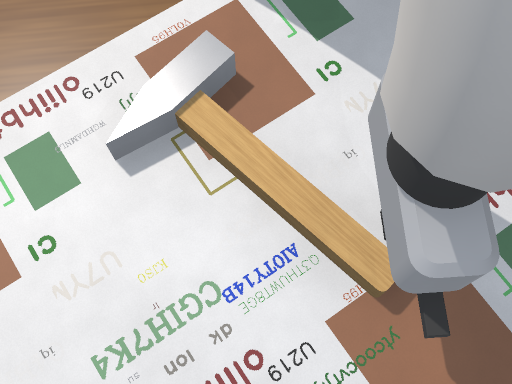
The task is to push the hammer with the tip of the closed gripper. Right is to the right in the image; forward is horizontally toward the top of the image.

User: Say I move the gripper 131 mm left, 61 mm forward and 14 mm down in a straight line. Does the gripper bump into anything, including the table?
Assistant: Yes.
